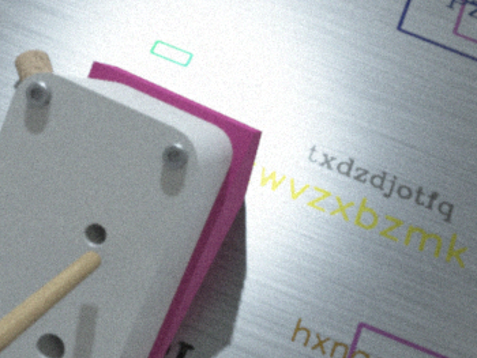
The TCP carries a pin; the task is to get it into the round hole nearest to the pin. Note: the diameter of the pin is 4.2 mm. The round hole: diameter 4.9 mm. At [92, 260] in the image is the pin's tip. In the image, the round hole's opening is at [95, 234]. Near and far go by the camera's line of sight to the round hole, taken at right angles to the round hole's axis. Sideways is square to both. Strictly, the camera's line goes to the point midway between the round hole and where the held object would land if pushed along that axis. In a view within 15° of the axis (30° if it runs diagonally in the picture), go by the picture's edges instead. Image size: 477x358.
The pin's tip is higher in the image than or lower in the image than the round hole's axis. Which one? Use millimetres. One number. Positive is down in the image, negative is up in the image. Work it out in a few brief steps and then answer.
Tip at [92, 260], round hole at [95, 234]
Gap along the axis ≈ 2.9 mm
Pushed straight in, it lands at [96, 257]
Its miss has a component of 21.0 px down in the image
Scale that way ≈ 4.59 px/mm
Offset = 21.0 / 4.59 = 4.6 mm
Answer: 4.6

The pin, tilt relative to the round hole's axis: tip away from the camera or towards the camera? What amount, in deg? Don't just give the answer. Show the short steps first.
If it were straight, the pin would be seen about 24° from end-on
It's seen about 29° from end-on
Its back end leans 29 - 24 = 5° away from the camera, so its tip points towards the camera
Answer: 5° towards

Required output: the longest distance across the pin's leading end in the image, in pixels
19

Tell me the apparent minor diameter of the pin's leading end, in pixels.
17

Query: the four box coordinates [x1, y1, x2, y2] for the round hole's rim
[84, 223, 106, 245]

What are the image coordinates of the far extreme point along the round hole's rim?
[86, 239]

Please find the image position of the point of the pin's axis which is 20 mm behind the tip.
[51, 293]

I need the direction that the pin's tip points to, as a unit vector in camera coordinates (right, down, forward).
[0.15, -0.26, 0.95]

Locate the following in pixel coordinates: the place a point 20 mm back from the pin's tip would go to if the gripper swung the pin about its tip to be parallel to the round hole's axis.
[52, 281]
